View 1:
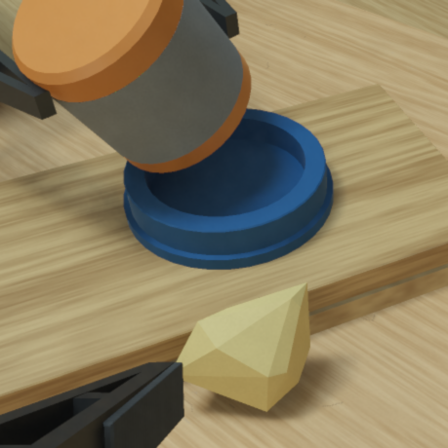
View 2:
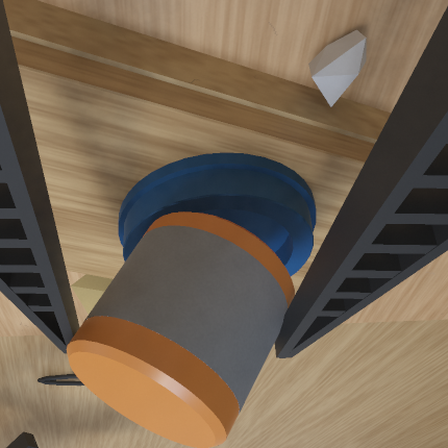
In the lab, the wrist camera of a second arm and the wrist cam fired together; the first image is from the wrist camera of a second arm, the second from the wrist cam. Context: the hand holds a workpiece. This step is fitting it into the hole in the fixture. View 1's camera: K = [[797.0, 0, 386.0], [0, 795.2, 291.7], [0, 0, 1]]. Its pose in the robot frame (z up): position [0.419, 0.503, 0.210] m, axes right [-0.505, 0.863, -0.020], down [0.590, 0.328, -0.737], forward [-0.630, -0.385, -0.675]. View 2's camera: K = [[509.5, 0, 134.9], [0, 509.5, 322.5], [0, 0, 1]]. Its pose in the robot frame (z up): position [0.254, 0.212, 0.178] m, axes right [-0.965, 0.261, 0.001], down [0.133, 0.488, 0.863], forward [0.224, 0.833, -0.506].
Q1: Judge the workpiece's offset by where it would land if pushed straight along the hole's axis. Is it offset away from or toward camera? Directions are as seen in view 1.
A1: Away
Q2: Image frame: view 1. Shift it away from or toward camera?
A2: Toward
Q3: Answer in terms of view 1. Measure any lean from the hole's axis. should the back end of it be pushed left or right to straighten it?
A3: right
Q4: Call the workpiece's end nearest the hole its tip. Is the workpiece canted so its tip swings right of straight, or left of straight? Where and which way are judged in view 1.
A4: Right
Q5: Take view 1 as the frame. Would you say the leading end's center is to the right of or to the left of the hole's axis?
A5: left
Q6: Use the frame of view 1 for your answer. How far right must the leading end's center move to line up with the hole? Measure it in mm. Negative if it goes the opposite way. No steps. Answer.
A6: +9.1
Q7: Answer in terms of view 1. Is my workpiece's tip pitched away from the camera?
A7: Yes.
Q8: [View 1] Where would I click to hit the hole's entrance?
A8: (225, 163)
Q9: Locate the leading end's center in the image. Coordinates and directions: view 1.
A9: (185, 108)
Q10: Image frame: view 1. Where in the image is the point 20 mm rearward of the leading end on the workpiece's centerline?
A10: (147, 68)
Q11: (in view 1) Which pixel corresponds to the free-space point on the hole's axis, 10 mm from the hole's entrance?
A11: (221, 137)
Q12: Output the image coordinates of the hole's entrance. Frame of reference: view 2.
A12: (215, 256)
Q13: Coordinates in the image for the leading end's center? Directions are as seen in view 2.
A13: (219, 267)
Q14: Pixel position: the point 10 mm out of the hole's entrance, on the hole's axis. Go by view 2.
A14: (217, 282)
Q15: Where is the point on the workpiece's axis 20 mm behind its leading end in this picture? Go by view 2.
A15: (188, 319)
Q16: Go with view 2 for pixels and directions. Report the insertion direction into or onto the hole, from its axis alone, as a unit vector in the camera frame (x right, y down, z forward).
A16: [0.02, -0.90, 0.43]
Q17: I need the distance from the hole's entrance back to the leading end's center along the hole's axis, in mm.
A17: 13.9
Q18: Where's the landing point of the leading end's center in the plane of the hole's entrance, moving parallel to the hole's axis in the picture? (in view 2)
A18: (217, 229)
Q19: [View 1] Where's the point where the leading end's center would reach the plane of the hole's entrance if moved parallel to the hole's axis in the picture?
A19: (192, 145)
